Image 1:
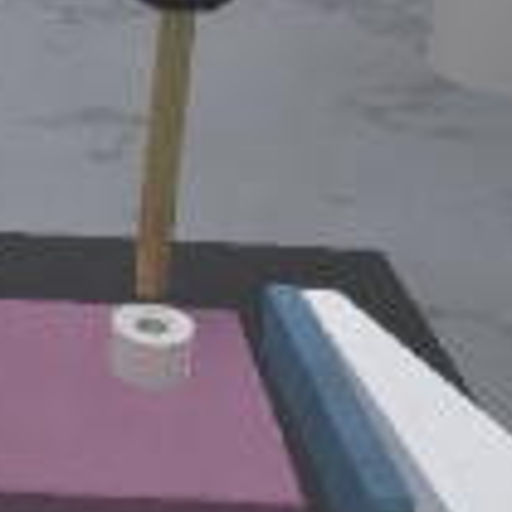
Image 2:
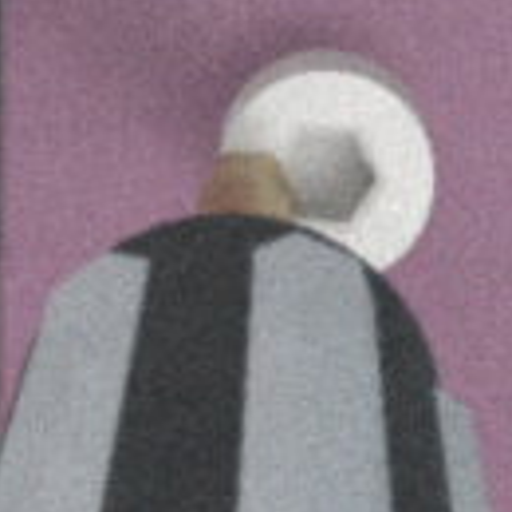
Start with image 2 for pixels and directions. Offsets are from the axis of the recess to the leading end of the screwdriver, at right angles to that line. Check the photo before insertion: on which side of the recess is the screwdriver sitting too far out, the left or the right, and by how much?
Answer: The left, 4.5 mm
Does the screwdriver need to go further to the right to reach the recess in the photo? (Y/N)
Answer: Y
